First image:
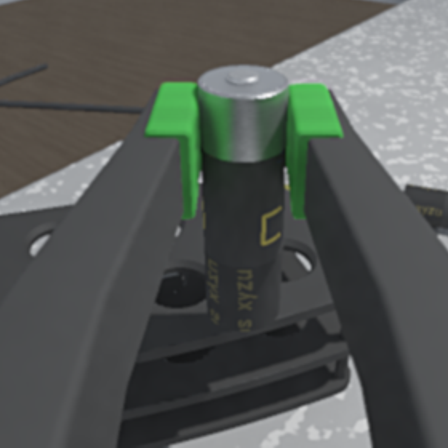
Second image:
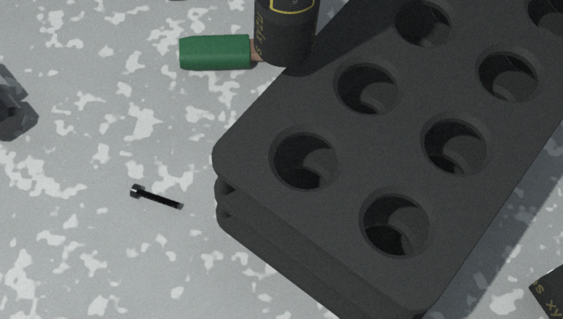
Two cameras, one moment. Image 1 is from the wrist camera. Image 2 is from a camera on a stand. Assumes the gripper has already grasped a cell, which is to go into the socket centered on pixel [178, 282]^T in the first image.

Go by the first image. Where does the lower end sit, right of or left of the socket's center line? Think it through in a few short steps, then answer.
Lower end at [243, 307], socket at [178, 282]
Gap along the axis ≈ 11.3 mm
Pushed straight in, it lands at [243, 334]
Its miss has a component of 62.7 px right
Scale that way ≈ 3.17 px/mm
Offset = 62.7 / 3.17 = 19.8 mm
So: right
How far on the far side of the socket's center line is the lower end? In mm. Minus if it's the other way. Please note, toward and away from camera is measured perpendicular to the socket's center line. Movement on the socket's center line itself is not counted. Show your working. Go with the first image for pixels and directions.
The first image: lower end at [243, 307], socket at [178, 282]
The second image: lower end at [283, 42], socket at [368, 85]
Let g be the gap along the axis, d the offset away from the first image's camera, and s the offset to the right in the first image
s ≈ 19.8 mm
In the first image it looks -8.7 mm out along the axis: 0.76 g + 0.65 d - 0.04 s = -8.7
In the second image it looks 6.4 mm out along the axis: 0.55 g - 0.51 d - 0.66 s = 6.4
Solving: g = 11.6 mm, d = -25.7 mm
So: -25.7
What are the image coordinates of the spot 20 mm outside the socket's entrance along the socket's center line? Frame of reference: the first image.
[174, 235]
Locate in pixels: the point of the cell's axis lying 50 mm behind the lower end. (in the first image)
[243, 156]
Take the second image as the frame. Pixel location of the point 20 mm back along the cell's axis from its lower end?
[286, 6]
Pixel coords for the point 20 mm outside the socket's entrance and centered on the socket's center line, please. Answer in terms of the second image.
[377, 52]
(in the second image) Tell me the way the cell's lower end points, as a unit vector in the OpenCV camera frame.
[-0.05, 0.45, 0.89]
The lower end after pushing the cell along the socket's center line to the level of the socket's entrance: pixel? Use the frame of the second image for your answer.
[282, 61]
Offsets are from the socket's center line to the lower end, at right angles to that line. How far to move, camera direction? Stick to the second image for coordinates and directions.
3.6 mm toward the camera.
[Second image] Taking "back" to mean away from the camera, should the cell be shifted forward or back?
forward
